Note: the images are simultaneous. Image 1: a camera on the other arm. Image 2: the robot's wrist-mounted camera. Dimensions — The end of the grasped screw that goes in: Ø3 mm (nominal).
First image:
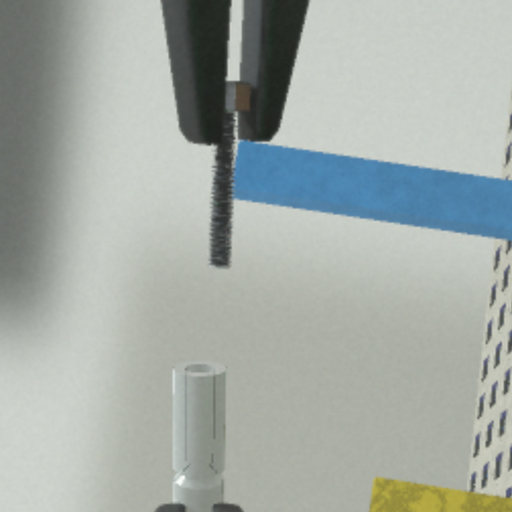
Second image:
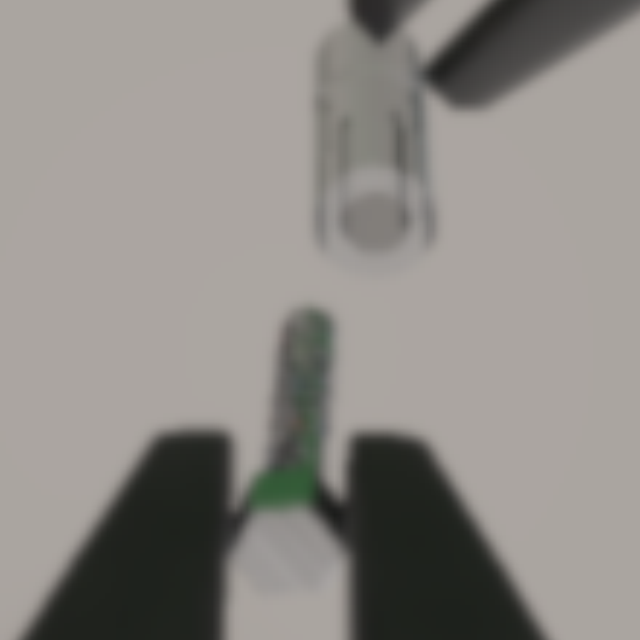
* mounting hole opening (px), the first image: [199, 368]
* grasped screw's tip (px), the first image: [219, 266]
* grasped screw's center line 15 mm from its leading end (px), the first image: [225, 134]
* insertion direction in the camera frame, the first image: [0.00, 0.91, 0.41]
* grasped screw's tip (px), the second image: [309, 331]
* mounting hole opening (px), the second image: [375, 223]
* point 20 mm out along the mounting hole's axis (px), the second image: [383, 402]
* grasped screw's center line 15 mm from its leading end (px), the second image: [293, 484]
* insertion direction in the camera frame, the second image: [0.01, -0.46, 0.89]
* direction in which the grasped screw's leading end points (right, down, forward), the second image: [0.05, -0.46, 0.89]
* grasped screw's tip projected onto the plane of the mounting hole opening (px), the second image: [309, 229]
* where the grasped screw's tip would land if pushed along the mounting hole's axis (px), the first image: [218, 362]
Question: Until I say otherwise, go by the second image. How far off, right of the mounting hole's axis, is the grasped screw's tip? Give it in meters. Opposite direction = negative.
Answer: -0.0035
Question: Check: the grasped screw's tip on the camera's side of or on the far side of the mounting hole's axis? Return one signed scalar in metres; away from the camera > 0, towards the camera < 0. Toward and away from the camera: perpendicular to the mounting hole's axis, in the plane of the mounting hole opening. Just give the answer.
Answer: 0.0003
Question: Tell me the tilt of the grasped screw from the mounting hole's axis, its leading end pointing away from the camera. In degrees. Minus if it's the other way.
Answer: 0
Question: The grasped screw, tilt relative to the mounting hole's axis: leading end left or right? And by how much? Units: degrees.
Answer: right, 3 degrees
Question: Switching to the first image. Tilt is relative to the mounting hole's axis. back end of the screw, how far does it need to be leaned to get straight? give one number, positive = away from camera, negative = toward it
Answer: -2°
